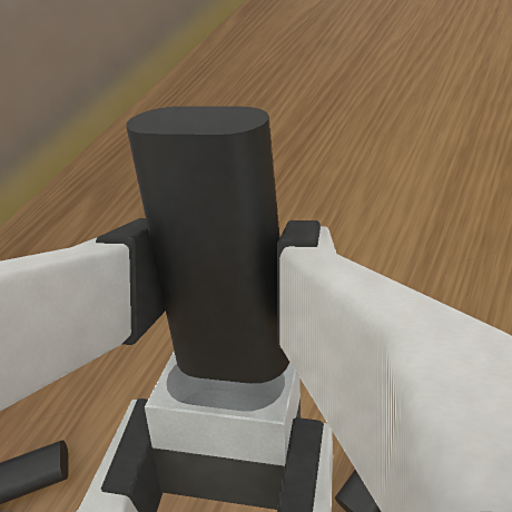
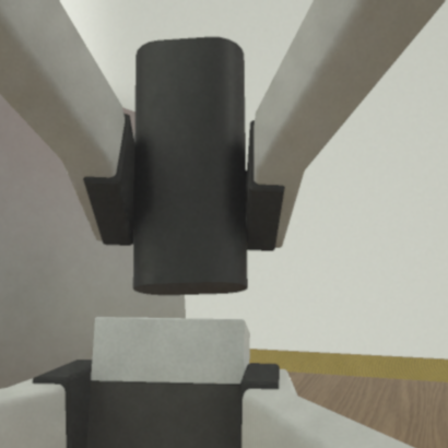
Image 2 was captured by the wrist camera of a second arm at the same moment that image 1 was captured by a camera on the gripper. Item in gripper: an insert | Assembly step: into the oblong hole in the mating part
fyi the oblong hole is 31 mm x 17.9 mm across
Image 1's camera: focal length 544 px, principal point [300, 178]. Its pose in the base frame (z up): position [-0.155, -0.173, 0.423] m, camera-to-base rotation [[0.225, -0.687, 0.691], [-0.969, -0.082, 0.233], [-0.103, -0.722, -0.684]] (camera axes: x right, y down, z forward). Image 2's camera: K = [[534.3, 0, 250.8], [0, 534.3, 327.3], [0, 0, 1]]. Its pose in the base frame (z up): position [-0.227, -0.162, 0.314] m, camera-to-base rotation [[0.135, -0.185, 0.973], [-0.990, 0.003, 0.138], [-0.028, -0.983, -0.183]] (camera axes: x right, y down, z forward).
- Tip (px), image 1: [233, 356]
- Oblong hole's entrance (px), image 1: [225, 380]
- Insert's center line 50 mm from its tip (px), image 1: [206, 176]
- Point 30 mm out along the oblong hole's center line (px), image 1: [215, 285]
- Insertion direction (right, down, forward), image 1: [0.02, 0.90, 0.43]
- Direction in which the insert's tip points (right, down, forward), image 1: [0.06, 0.90, 0.44]
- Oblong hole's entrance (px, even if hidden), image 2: [178, 324]
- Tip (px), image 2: [190, 289]
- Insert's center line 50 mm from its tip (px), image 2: [190, 102]
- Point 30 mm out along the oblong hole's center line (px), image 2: [183, 210]
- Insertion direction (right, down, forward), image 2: [-0.02, 0.99, -0.14]
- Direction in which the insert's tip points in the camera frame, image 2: [0.02, 0.99, -0.12]
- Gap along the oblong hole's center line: 9.0 mm
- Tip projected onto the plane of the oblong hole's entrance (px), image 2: [189, 324]
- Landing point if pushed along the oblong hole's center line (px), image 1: [235, 383]
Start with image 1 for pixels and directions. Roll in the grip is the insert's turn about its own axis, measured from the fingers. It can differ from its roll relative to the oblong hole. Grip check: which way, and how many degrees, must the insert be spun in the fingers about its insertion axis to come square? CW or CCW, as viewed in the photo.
CCW 7.4°
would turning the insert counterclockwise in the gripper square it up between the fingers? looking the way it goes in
yes
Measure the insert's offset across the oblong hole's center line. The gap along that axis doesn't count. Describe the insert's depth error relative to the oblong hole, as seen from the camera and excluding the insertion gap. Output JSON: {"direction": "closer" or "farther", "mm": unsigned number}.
{"direction": "closer", "mm": 1.6}
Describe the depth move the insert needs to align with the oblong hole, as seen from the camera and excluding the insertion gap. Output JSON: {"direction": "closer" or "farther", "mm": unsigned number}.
{"direction": "farther", "mm": 1.6}
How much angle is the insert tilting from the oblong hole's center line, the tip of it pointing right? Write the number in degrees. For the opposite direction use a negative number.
2.5
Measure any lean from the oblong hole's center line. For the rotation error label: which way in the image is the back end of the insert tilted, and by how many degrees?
Left, 2.5°
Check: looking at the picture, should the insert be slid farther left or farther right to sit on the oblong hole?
Farther left
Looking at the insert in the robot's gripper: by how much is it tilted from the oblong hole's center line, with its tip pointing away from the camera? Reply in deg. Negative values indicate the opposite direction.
0.3
